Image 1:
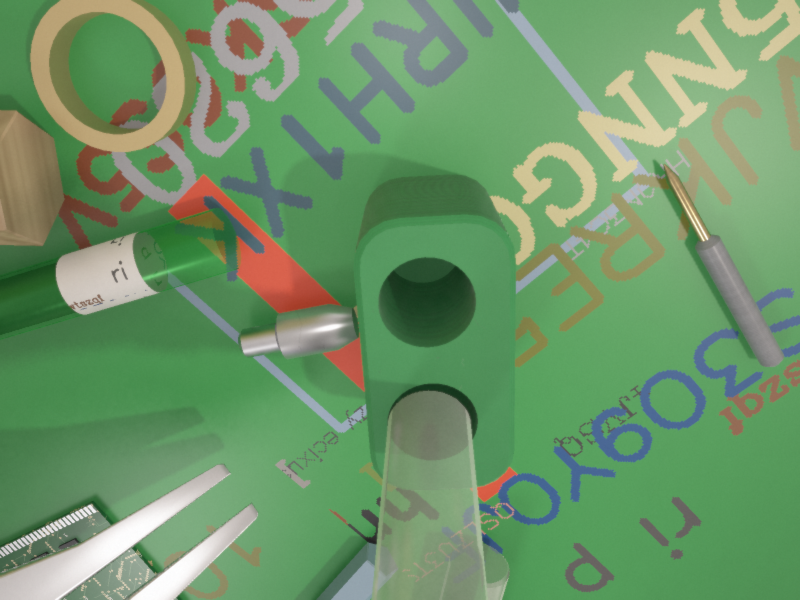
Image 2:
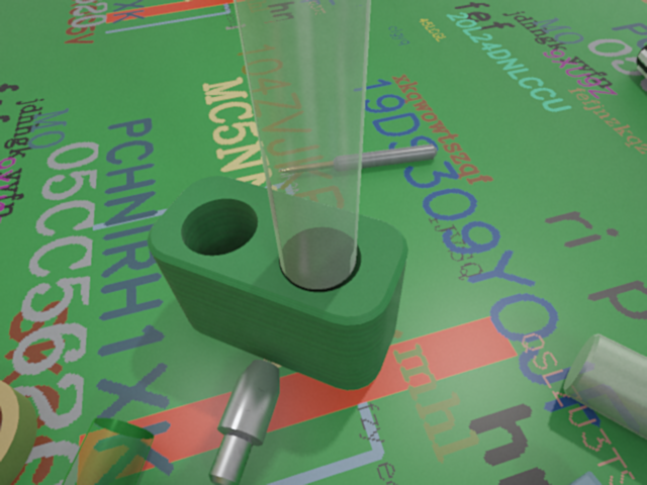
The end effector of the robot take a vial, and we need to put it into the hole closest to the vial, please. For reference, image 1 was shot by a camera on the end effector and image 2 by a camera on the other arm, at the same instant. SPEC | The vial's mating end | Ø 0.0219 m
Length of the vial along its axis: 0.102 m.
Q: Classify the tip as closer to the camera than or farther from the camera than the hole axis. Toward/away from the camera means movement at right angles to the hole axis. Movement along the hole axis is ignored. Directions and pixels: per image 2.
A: closer
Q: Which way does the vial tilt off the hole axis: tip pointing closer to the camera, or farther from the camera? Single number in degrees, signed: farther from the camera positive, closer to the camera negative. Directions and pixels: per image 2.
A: 3
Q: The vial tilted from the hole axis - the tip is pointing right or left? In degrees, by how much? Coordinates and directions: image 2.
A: 1 deg left
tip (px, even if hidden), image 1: (429, 423)
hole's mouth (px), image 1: (432, 422)
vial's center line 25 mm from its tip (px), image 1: (429, 487)
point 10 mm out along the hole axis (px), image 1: (434, 444)
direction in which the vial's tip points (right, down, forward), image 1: [0.04, -0.42, 0.91]
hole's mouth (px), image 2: (320, 257)
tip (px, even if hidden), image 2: (318, 258)
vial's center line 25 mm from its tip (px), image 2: (314, 200)
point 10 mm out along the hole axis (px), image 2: (318, 235)
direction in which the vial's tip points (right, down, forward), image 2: [0.02, 0.60, 0.80]
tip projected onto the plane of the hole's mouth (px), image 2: (318, 259)
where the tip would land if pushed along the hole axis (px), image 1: (429, 422)
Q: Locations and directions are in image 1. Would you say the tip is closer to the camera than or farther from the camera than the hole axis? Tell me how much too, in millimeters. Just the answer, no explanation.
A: 0.2 mm closer
